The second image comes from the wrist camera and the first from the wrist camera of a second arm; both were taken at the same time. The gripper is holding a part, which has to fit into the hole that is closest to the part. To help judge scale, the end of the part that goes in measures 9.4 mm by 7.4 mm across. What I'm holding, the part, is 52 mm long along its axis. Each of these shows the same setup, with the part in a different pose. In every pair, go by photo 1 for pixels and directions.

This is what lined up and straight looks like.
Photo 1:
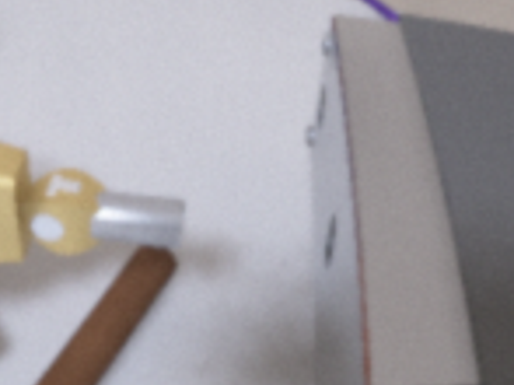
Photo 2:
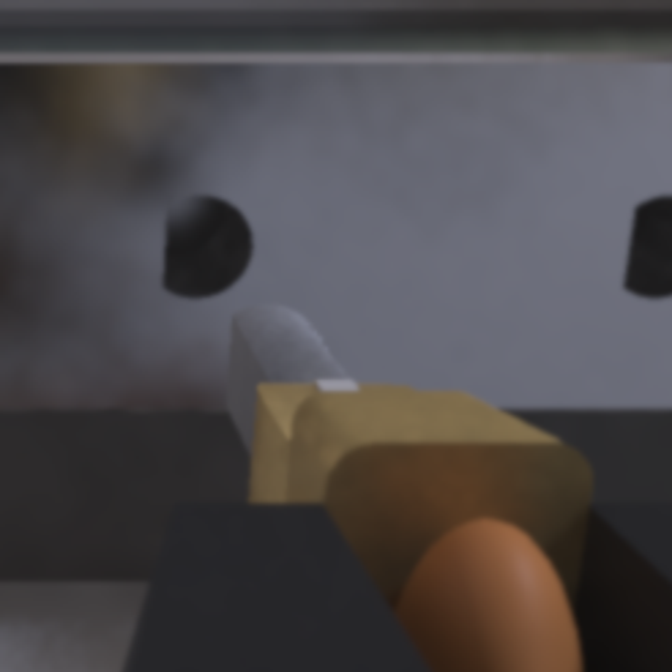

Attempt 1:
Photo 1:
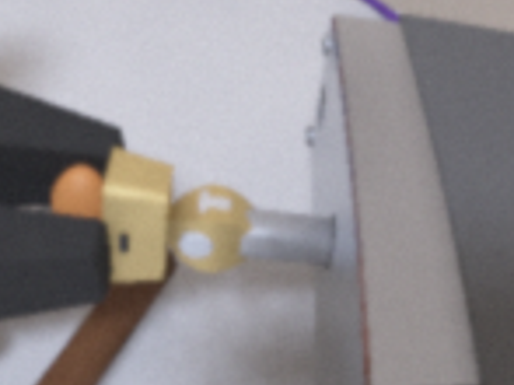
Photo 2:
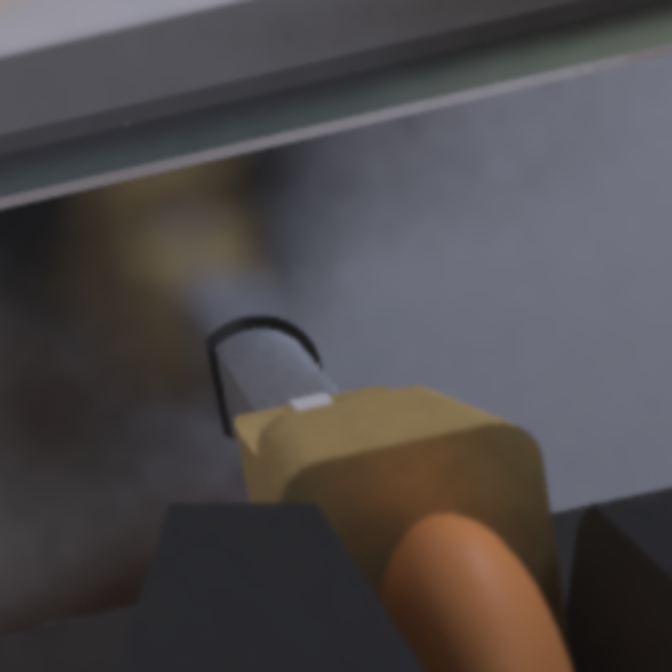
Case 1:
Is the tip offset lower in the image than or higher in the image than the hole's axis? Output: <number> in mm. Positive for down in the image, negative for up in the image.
0.2

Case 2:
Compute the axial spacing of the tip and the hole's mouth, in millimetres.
0.2 mm

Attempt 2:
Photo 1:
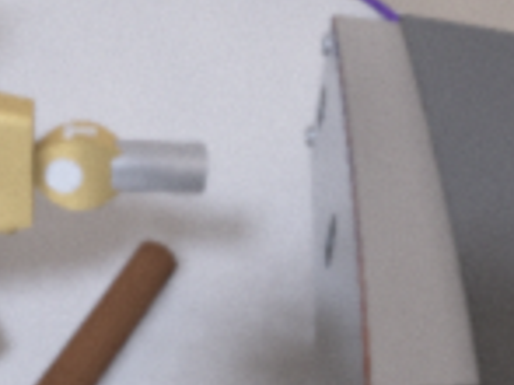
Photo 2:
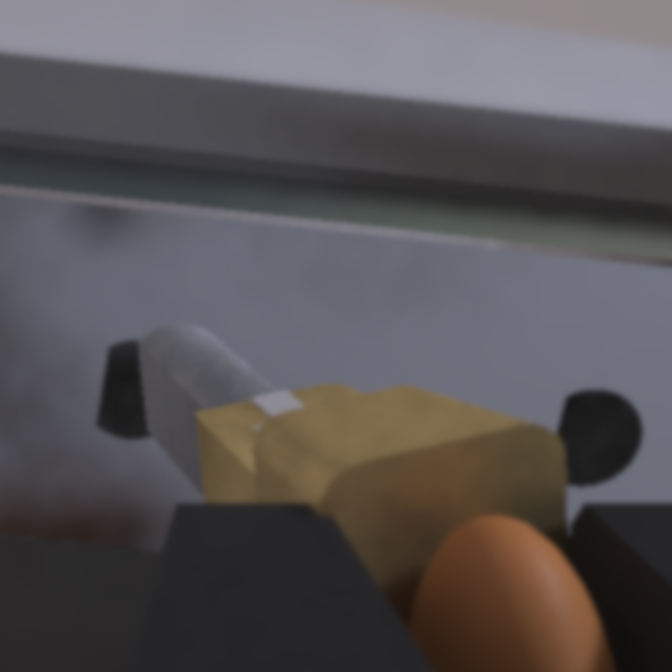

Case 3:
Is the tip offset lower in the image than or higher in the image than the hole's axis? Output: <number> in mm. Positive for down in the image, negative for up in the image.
-10.6

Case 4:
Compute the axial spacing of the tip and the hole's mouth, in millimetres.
25.1 mm

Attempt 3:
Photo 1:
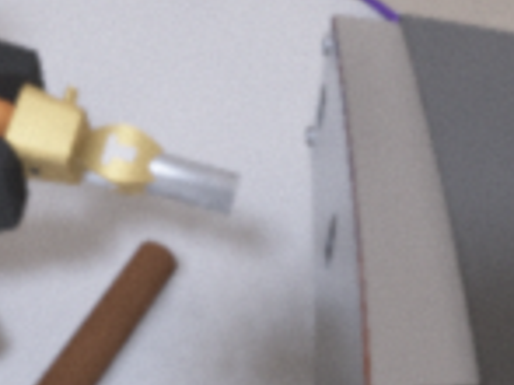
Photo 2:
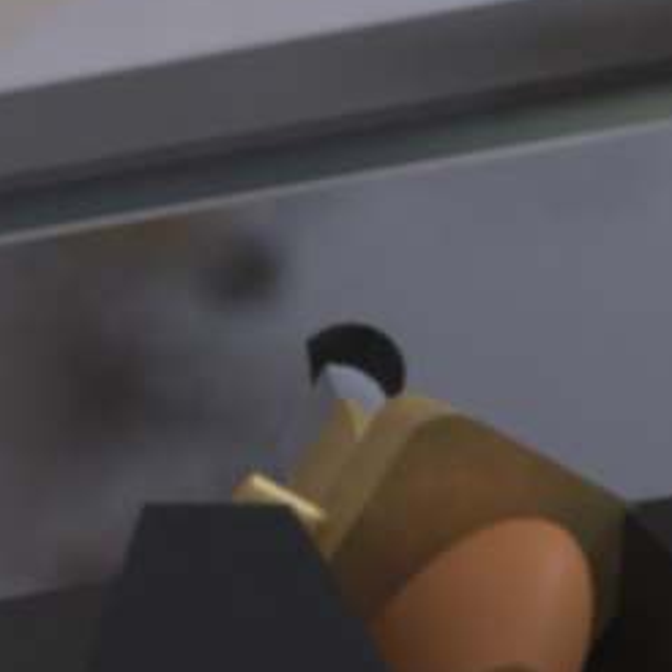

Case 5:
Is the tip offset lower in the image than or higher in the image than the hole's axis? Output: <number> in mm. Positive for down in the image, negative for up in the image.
-7.1

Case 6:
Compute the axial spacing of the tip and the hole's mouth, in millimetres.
18.7 mm

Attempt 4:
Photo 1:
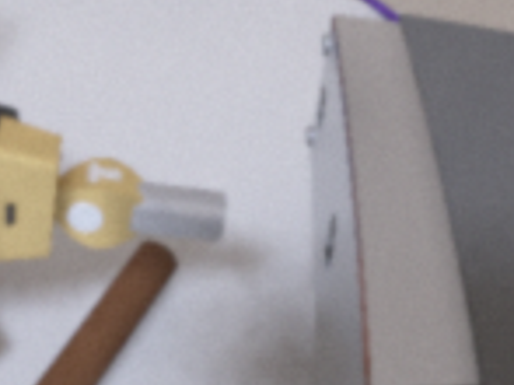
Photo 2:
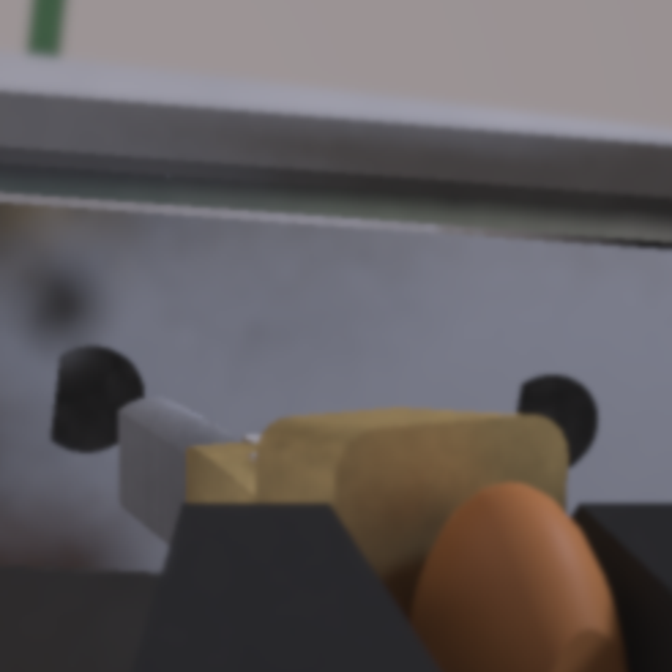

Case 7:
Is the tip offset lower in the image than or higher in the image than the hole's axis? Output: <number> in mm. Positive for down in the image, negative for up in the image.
-2.1

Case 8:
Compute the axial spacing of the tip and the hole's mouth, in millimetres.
21.0 mm
